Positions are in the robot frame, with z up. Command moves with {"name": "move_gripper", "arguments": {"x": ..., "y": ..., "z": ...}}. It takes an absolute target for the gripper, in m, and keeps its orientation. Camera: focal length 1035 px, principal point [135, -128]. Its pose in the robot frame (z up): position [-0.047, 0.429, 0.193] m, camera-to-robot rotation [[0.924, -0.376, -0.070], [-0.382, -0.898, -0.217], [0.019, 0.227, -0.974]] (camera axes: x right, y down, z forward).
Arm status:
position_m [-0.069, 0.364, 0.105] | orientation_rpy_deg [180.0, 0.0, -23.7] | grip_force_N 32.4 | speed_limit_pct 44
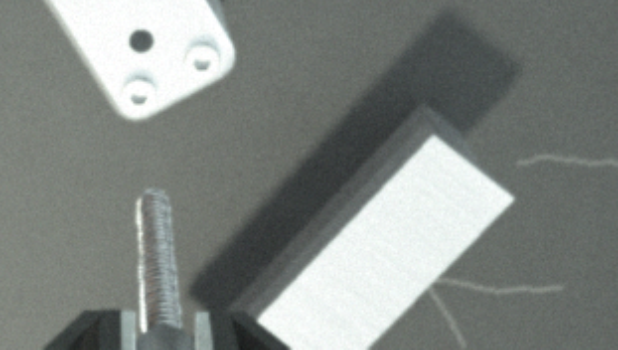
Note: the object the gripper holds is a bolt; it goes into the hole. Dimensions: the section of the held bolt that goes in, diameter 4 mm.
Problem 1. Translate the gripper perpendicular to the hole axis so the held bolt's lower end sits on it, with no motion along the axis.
{"name": "move_gripper", "arguments": {"x": -0.069, "y": 0.364, "z": 0.105}}
